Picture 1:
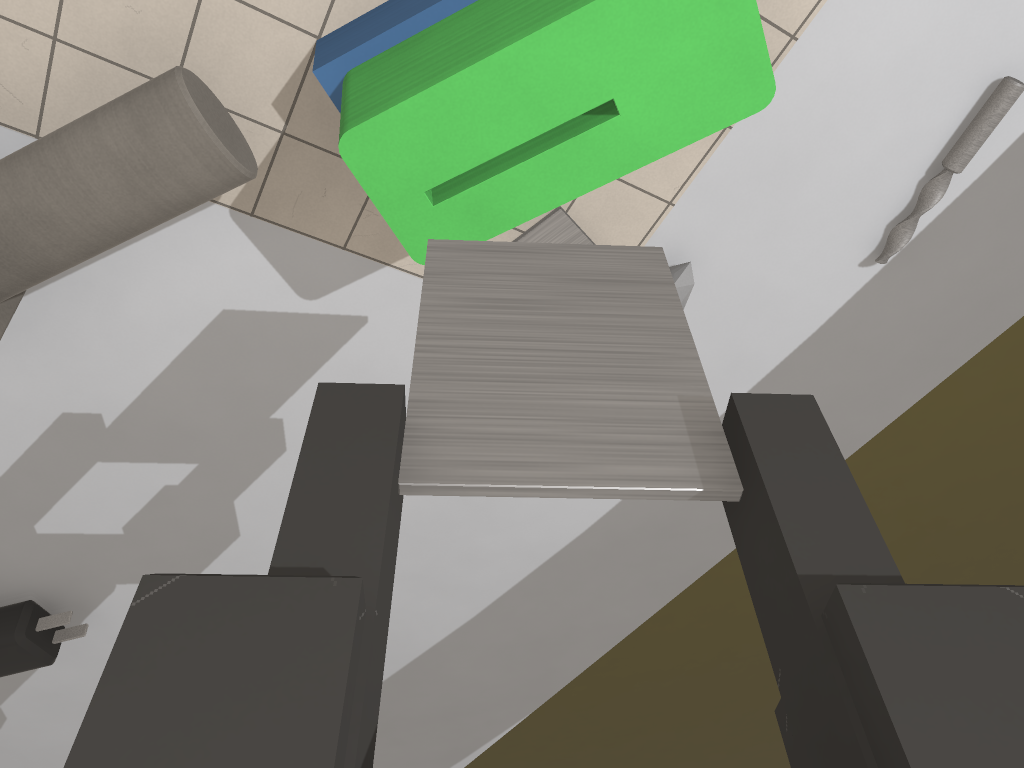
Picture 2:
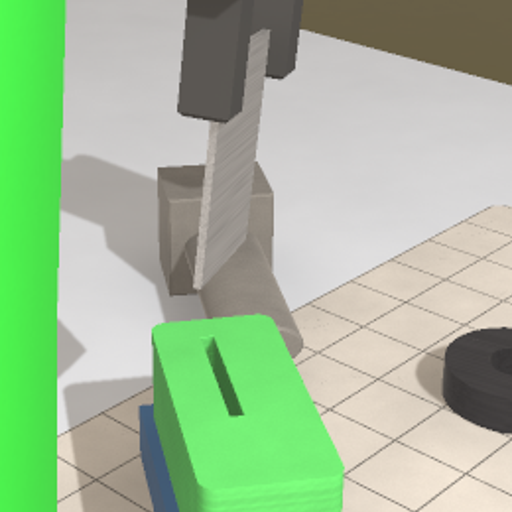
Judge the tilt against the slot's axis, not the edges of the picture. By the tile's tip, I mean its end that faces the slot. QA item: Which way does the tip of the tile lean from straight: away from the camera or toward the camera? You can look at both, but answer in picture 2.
The tip leans 5° toward the camera.

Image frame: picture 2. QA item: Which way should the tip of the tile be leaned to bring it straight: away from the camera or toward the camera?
The tip should be leaned 5° away from the camera.

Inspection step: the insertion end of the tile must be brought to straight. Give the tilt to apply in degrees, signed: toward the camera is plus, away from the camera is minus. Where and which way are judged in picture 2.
-5°

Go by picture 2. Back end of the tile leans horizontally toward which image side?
Right

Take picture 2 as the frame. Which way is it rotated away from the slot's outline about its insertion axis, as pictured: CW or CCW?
CW

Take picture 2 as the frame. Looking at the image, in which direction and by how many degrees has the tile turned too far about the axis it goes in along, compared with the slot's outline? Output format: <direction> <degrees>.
clockwise 28
